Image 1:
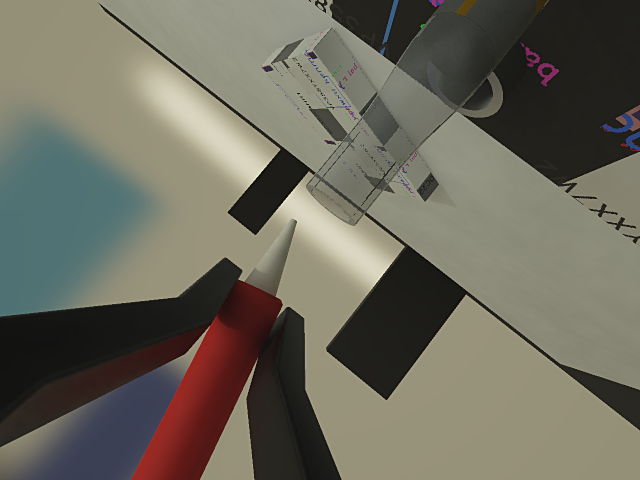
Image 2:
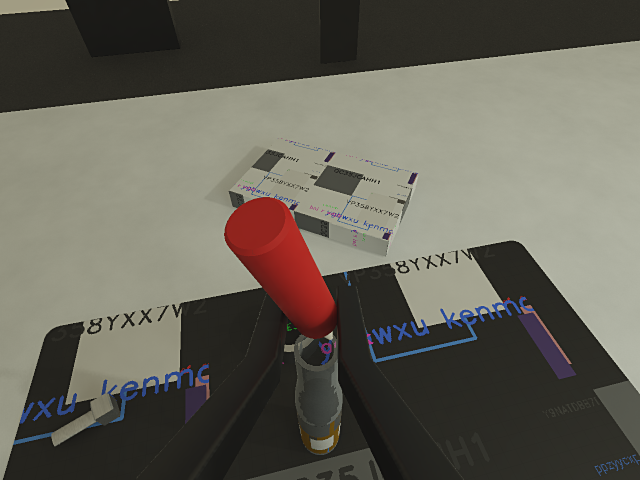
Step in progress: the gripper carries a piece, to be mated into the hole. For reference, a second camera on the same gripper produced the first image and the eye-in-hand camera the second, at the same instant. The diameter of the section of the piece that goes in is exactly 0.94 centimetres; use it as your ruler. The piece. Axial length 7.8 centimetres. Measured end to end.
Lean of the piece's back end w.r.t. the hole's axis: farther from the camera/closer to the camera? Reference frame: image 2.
Closer

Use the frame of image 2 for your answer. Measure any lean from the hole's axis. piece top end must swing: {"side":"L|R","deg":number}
{"side":"R","deg":12}

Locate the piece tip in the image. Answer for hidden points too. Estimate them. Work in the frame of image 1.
(294, 220)

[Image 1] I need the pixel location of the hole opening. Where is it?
(330, 205)

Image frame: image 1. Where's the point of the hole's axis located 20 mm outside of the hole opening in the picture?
(286, 260)

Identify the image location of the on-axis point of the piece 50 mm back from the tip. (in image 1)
(208, 392)

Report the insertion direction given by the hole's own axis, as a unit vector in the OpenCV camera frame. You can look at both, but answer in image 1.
[0.63, -0.77, 0.09]

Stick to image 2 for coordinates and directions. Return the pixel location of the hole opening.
(316, 349)

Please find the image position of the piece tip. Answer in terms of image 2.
(330, 337)

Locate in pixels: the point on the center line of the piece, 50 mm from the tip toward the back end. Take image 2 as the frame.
(293, 280)

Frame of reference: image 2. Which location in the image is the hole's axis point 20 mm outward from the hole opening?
(315, 324)

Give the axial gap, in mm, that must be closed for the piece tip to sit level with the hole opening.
9.9 mm

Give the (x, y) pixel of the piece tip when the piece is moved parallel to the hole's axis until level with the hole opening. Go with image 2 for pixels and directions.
(330, 349)

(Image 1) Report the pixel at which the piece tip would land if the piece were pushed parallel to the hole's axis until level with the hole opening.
(316, 193)

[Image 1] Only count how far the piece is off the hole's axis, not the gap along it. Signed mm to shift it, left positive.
-5.3 mm

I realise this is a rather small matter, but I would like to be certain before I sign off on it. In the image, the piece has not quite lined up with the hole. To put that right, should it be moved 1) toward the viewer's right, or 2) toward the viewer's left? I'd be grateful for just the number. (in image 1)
1
